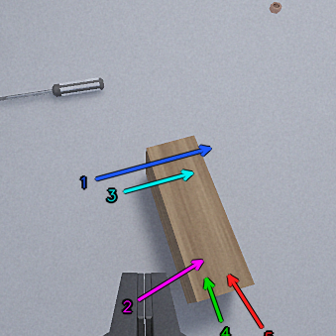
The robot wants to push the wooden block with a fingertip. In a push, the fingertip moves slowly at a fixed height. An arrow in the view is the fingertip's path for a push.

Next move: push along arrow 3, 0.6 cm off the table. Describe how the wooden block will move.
It slides, and turns clockwise by about 20° (seen from above).
